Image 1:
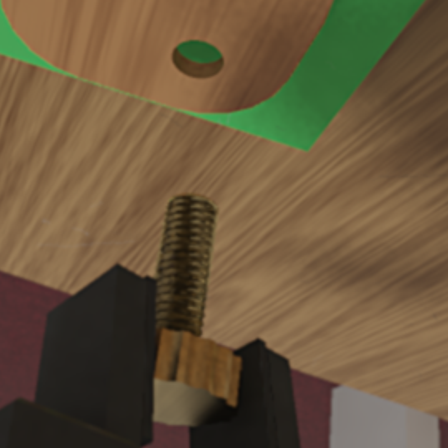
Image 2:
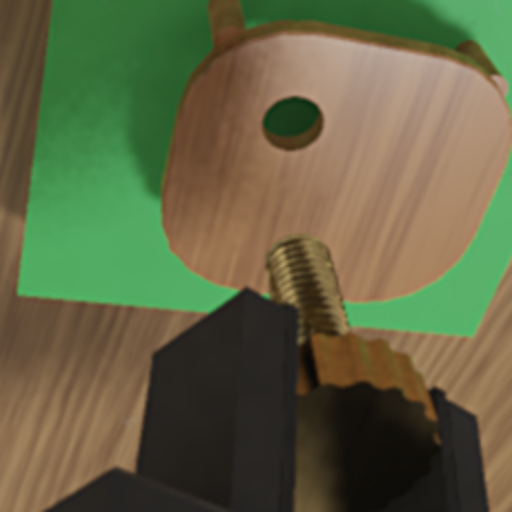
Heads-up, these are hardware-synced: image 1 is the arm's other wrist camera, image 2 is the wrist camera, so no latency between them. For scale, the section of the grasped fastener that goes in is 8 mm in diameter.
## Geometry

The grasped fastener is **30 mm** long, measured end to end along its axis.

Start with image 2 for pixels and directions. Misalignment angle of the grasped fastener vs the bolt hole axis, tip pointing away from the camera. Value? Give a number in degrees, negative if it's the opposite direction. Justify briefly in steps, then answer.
Tip at (297, 259)
20 mm back along its center line: (322, 381)
If it were straight, that would be at (327, 383)
The difference has a component of 3.0 px nearer to the camera
At about 6.93 px/mm, that's 3.0 / 6.93 = 0.4 mm
Its rear end leans asin(0.4 / 20) = 1° that way, so its tip points further from the camera
So: 1
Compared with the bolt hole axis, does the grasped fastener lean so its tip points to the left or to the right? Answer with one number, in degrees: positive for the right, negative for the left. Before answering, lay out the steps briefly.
Tip at (297, 259)
20 mm back along its center line: (322, 381)
If it were straight, that would be at (327, 383)
The difference has a component of 3.9 px to the left
At about 10.05 px/mm, that's 3.9 / 10.05 = 0.4 mm
Its rear end leans asin(0.4 / 20) = 1° that way, so its tip points to the right
So: 1
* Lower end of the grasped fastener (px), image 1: (192, 206)
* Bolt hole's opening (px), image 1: (197, 59)
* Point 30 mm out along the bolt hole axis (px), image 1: (167, 202)
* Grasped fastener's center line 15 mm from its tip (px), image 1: (178, 298)
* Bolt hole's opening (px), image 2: (293, 124)
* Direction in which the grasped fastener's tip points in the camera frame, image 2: [-0.15, -0.57, 0.81]
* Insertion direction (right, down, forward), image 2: [-0.17, -0.58, 0.80]
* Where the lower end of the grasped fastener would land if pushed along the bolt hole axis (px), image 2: (266, 128)
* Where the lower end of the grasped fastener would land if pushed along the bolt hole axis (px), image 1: (219, 61)
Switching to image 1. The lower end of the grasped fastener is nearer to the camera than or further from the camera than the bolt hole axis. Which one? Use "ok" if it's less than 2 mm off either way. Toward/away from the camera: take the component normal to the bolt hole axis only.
ok
